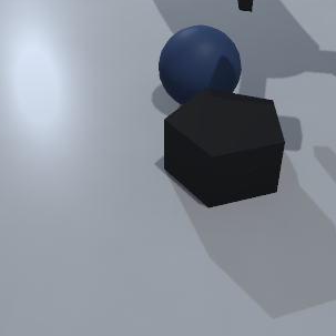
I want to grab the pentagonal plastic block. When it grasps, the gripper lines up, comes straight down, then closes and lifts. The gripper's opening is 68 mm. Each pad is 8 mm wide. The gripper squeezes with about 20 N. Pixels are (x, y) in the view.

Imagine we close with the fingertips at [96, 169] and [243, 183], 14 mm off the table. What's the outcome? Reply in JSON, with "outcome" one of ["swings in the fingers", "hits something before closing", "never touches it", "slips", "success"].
{"outcome": "hits something before closing"}
